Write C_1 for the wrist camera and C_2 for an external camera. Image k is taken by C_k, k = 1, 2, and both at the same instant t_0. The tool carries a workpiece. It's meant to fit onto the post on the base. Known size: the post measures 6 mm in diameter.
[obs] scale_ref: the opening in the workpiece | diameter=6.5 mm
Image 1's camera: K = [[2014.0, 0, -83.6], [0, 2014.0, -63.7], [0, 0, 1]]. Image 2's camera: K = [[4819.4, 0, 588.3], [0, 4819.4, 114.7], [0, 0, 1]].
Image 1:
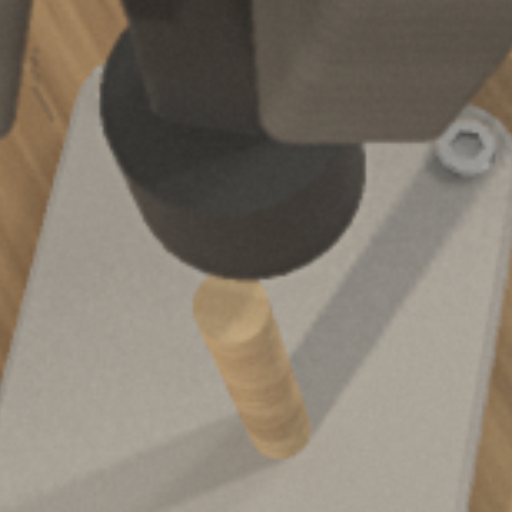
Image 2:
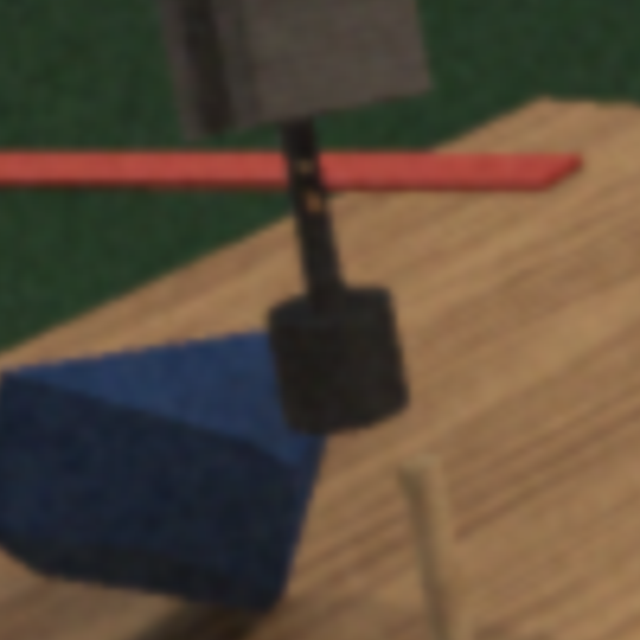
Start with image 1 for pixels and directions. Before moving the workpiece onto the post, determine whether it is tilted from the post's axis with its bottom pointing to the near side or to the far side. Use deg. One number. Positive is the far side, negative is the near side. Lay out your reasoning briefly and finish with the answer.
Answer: Bottom at [248, 169]
20 mm back along its center line: [217, 69]
If it were straight, that would be at [216, 69]
The difference has a component of 0.5 px to the near side
At about 13.59 px/mm, that's 0.5 / 13.59 = 0.0 mm
Its upper end leans asin(0.0 / 20) = 0° that way
So: 0

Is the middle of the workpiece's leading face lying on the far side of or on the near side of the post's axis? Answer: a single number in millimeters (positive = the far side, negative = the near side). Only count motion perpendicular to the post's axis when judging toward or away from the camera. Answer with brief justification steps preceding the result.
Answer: Image 1: bottom at [248, 169], post at [230, 306]
Image 2: bottom at [347, 412], post at [419, 462]
Let g be the gap along the axis, d the offset away from image 1's camera, and s the offset to the right in image 1
s ≈ 4.8 mm
In image 1 it looks 9.1 mm out along the axis: 0.3 g + 0.95 d - 0.05 s = 9.1
In image 2 it looks 8.5 mm out along the axis: 0.94 g - 0.19 d + 0.27 s = 8.5
Solving: g = 9.1 mm, d = 7.0 mm
So: +7.0
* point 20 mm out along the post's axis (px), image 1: [198, 226]
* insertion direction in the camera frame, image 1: [0.25, 0.44, 0.86]
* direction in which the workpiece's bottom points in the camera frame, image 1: [0.25, 0.44, 0.86]
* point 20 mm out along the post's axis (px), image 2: [394, 326]
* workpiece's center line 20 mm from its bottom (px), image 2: [322, 275]
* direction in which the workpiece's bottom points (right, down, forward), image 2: [0.16, 0.95, 0.26]
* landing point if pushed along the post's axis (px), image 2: [358, 473]
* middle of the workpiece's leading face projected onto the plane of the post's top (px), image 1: [259, 207]
